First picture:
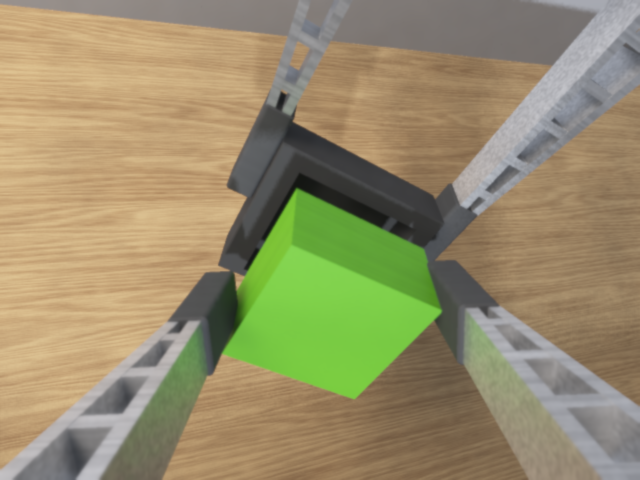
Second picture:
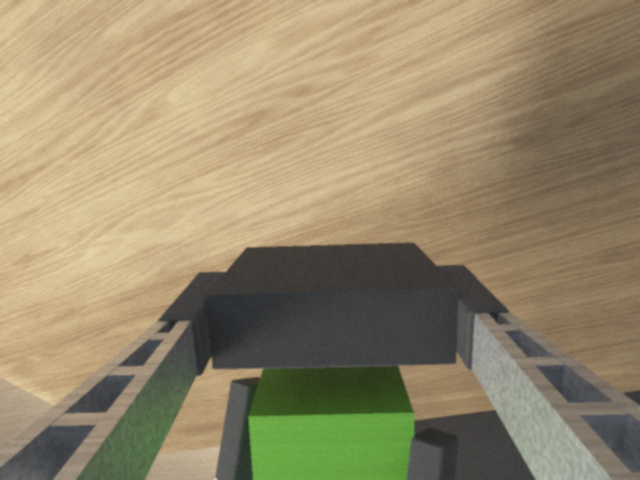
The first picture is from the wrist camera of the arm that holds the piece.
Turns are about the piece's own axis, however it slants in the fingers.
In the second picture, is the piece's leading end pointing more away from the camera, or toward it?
toward
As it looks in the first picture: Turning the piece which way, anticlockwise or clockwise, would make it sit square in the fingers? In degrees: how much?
32 degrees anticlockwise
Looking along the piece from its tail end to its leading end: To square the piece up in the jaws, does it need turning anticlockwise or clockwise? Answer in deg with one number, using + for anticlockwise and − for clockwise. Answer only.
32
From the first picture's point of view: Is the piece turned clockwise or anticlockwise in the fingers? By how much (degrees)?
32 degrees clockwise
